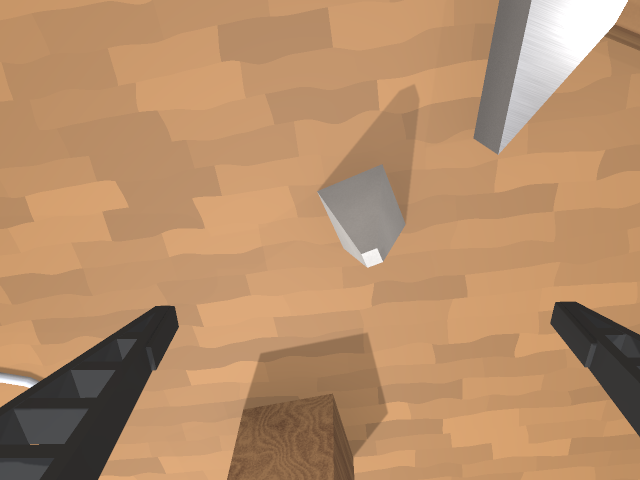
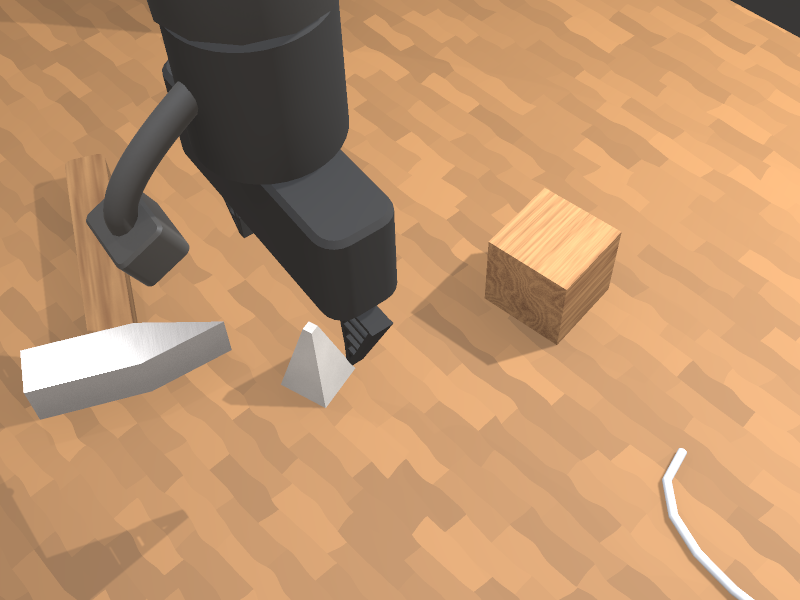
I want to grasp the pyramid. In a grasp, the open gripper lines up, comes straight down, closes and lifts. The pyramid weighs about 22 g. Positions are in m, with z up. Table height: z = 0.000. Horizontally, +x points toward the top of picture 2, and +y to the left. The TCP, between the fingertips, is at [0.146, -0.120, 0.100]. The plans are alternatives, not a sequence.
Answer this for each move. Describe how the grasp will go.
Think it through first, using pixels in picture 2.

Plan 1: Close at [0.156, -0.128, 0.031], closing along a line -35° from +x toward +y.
Open fingertips: [269, 408] and [373, 292]
Their height above the table: 0.031 m
Way in: clear.
The fingers overlap it by 0.022 m from their tips.
Width at the pads: 0.017 m
Once gripped, the pads press on it about 15° from head-on.
Weight: about 22 g
Center of mass: [315, 362], 0.005 m horizontally from the middle of where it's gripped
The pads can hold that.
Answer: It's held firmly, and lifts cleanly.

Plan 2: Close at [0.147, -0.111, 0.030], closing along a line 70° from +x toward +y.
Open fingertips: [218, 339] and [374, 385]
Their height above the table: 0.030 m
Way in: clear.
The fingers overlap it by 0.006 m from their tips.
They meet a corner or a slope.
That's too steep for friction to hold.
Answer: It slips out as the fingers close.

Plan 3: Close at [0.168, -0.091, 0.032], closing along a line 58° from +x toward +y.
Open fingertips: [198, 297] and [333, 367]
Their height above the table: 0.032 m
Way in: clear.
The fingers overlap it by 0.022 m from their tips.
Width at the pads: 0.017 m
Once gripped, the pads press on it about 20° from head-on.
Weight: about 22 g
Center of mass: [315, 362], 0.005 m horizontally from the middle of where it's gripped
The pads can hold that.
Answer: It's held firmly, and lifts cleanly.

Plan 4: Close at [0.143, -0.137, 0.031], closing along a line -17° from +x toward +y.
Open fingertips: [308, 438] and [365, 299]
Their height above the table: 0.031 m
Way in: clear.
Between the pads: nothing. They close 0.004 m to the side of it.
Answer: The fingers miss it, and close on air.

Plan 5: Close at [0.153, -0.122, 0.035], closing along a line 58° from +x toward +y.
Open fingertips: [245, 313] and [385, 386]
Their height above the table: 0.035 m
Way in: clear.
The fingers overlap it by 0.018 m from their tips.
Width at the pads: 0.015 m
Once gripped, the pads press on it about 15° from head-on.
Weight: about 22 g
Center of mass: [315, 362], 0.002 m horizontally from the middle of where it's gripped
The pads can hold that.
Answer: It's held firmly, and lifts cleanly.

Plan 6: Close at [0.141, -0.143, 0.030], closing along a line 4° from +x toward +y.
Open fingertips: [345, 301] and [351, 445]
Their height above the table: 0.030 m
Way in: clear.
Between the pads: nothing. They close 0.004 m to the side of it.
Answer: The fingers miss it, and close on air.
